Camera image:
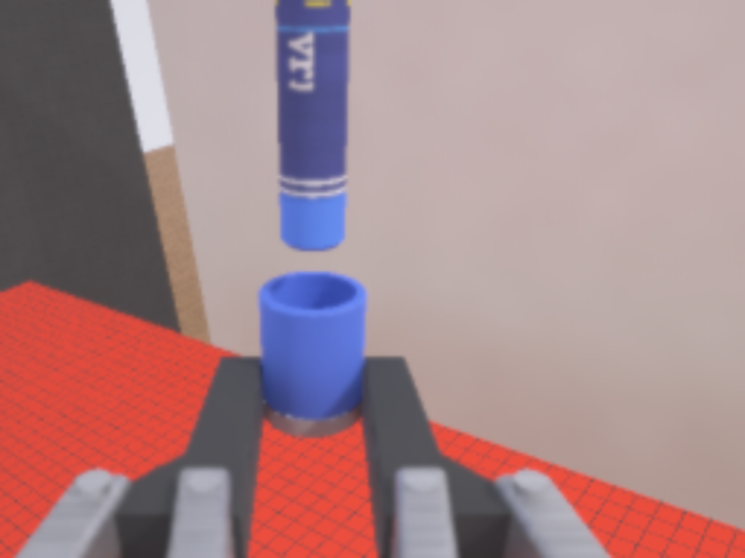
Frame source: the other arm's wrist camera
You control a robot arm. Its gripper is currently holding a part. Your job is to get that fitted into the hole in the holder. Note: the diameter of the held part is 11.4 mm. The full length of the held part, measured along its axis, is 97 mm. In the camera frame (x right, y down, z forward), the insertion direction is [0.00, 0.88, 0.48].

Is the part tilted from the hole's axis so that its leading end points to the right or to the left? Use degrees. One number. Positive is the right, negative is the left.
0
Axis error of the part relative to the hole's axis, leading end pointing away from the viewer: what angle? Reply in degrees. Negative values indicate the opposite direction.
0
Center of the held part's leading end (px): (312, 242)
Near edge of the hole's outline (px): (312, 309)
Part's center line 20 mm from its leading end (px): (312, 126)
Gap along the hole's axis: 9.4 mm
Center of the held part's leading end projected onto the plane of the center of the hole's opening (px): (312, 290)
